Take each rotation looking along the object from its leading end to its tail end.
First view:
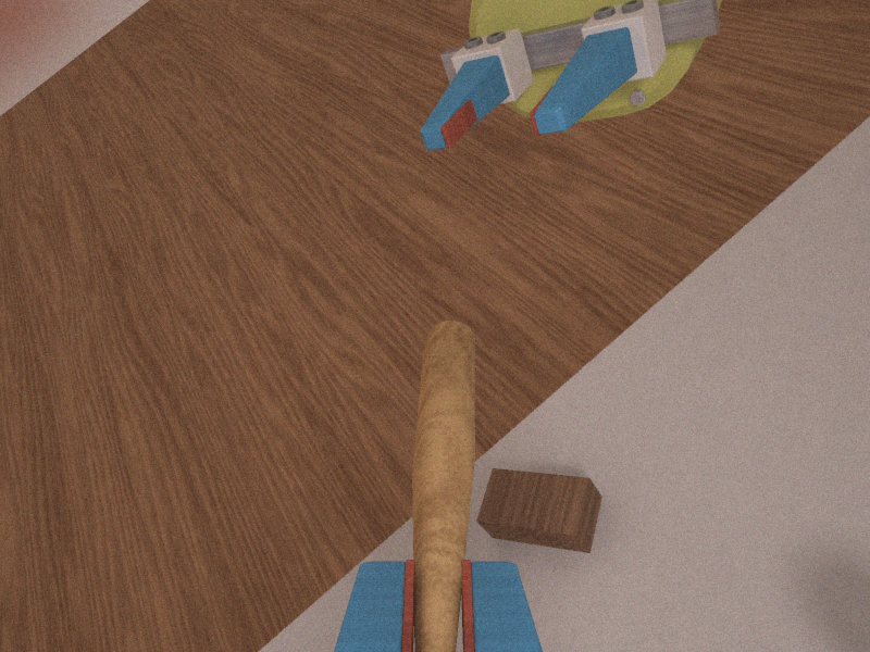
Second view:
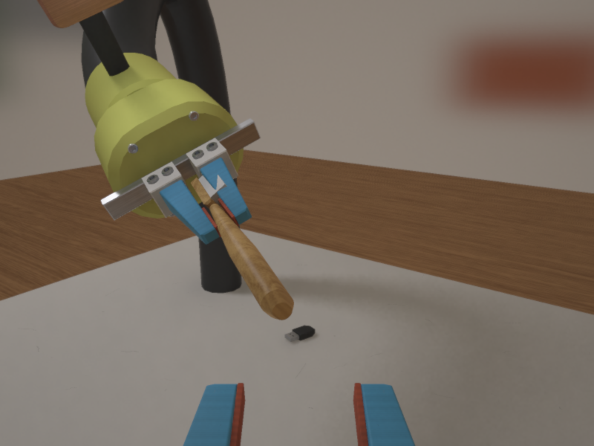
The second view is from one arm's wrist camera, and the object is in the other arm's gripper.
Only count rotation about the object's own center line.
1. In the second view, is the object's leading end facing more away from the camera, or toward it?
toward

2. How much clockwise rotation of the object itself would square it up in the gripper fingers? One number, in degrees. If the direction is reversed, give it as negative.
17

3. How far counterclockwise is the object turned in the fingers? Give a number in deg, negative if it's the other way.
17
